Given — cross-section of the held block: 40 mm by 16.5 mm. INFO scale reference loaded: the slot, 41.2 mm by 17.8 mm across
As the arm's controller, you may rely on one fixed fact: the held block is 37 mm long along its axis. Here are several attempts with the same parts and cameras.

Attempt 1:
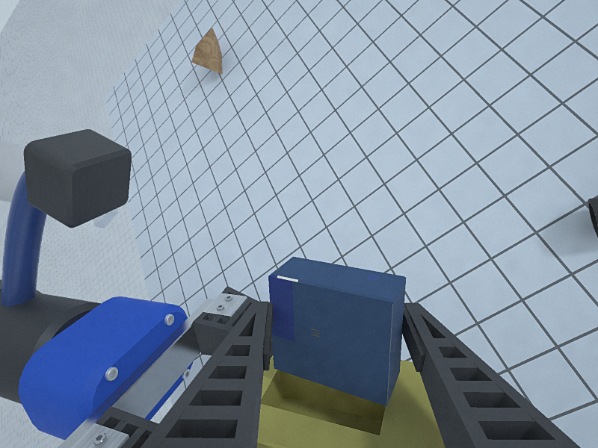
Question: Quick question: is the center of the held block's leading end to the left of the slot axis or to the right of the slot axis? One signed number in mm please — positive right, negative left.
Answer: 4.9

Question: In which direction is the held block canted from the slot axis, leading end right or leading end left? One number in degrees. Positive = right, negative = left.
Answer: -4

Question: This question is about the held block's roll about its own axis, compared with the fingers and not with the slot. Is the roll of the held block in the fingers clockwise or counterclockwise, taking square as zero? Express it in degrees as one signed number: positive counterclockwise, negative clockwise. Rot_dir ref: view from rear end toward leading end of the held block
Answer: -28

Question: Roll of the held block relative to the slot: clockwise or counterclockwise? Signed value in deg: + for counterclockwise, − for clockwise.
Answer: -6

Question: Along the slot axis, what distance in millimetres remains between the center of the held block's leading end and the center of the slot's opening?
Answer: 6.8 mm

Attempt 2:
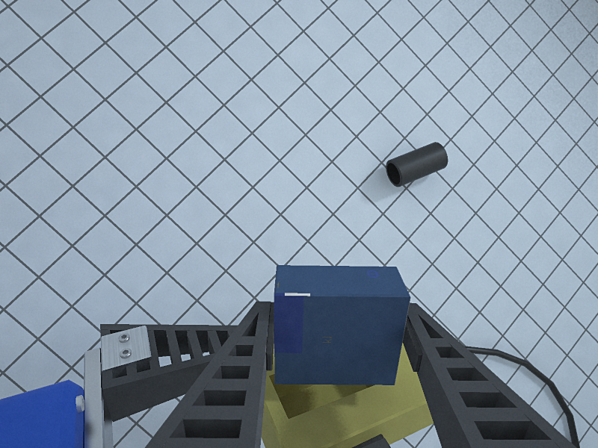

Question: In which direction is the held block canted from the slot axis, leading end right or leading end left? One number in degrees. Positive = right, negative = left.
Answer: 6

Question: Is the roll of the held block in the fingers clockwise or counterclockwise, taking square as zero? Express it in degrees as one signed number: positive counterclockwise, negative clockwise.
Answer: 0

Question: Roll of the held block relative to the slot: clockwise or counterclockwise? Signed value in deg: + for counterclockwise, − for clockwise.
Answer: -25

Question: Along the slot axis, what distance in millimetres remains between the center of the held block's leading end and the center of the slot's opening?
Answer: 9.2 mm

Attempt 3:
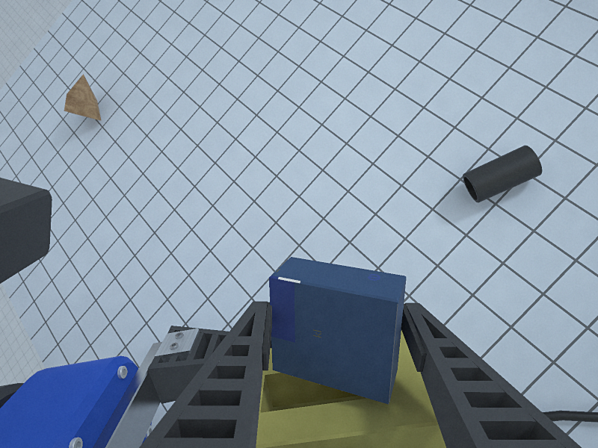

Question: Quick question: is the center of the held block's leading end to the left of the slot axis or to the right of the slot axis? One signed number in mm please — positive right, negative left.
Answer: 6.1

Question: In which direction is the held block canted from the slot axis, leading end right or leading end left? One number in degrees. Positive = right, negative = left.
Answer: -9

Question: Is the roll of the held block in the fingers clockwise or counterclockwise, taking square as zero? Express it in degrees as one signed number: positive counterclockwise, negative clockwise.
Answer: -23

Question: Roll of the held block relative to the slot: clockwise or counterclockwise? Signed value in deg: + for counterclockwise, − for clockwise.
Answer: -23

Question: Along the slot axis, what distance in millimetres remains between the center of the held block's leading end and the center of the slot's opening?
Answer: 5.8 mm
